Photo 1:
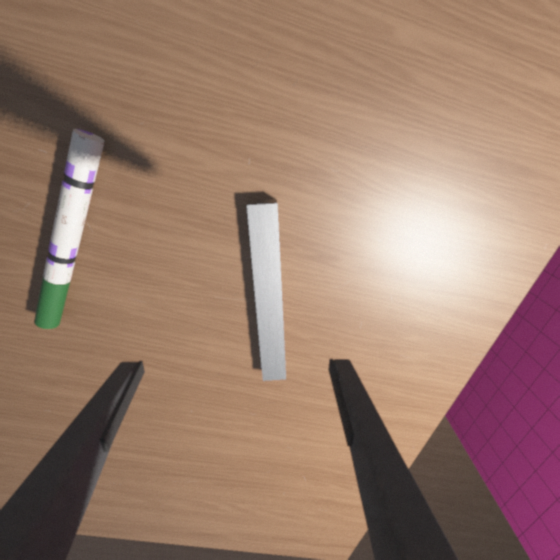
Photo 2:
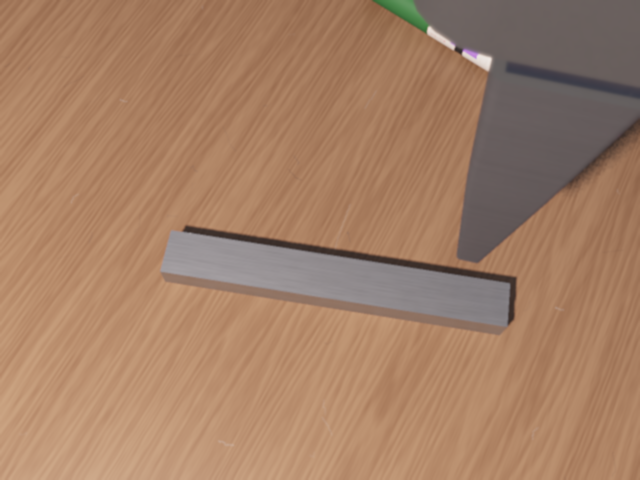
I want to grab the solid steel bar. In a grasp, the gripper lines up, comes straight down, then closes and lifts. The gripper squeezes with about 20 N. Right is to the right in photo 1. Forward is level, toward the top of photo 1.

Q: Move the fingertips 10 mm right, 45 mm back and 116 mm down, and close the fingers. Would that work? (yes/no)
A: yes

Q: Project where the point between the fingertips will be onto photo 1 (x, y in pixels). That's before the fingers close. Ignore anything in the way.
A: (264, 308)

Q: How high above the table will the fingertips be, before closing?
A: 7 mm

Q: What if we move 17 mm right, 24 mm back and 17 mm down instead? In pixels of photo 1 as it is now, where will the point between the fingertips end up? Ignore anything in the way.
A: (279, 379)

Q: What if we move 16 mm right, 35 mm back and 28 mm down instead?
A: (276, 382)

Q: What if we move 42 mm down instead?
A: (243, 308)

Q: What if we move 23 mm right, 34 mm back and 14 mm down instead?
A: (292, 399)

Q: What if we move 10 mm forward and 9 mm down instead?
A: (237, 328)

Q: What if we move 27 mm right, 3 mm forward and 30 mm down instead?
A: (300, 314)

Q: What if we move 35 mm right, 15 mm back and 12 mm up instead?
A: (331, 415)

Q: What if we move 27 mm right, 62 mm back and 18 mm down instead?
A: (298, 435)
